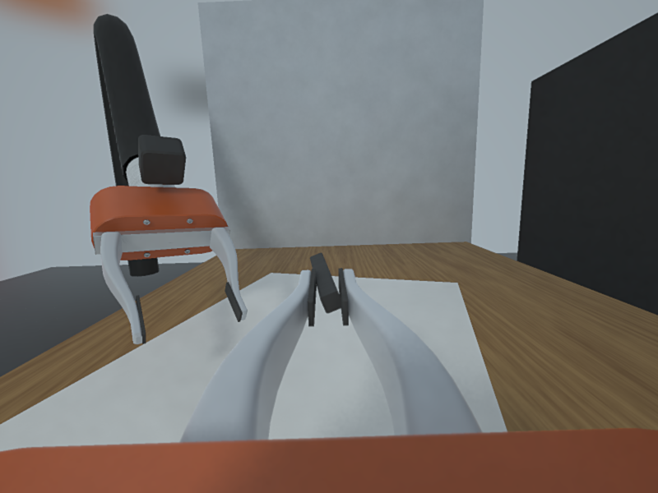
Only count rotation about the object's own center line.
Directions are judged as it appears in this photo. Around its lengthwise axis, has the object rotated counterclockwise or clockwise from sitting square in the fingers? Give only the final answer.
Counterclockwise

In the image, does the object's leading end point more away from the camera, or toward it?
Away

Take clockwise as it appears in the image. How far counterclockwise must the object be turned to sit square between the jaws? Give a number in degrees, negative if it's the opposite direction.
-20
